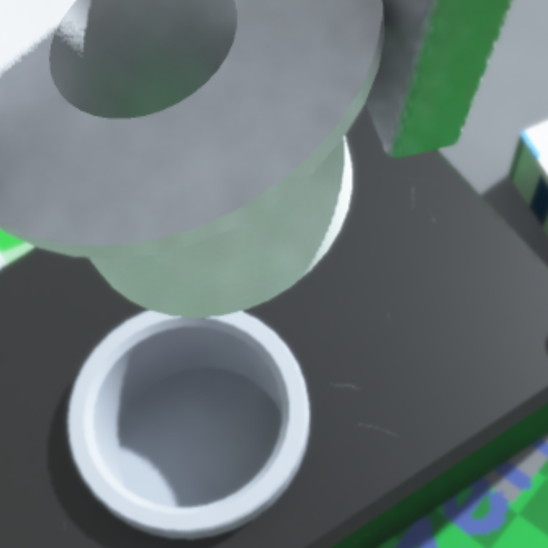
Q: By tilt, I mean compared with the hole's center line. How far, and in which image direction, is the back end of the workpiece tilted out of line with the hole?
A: 7° to the left
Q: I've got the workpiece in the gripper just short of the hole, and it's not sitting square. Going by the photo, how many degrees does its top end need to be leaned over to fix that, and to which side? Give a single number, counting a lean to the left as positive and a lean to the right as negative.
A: -7°
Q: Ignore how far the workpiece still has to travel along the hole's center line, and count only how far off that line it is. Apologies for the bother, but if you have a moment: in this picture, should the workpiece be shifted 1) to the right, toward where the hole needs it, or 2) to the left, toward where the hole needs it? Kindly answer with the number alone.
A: 2
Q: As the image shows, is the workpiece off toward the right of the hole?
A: Yes
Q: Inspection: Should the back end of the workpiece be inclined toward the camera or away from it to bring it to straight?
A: The back end should be inclined 3° toward the camera.
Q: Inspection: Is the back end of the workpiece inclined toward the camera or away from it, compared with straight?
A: The back end is inclined 3° away from the camera.
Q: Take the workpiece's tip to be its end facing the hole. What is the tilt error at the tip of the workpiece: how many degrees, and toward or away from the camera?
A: 3° toward the camera
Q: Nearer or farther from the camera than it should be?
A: farther
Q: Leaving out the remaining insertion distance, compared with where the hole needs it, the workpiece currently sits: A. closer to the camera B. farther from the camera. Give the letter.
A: B
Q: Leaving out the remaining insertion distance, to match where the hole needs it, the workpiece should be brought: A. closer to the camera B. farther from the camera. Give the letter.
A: A
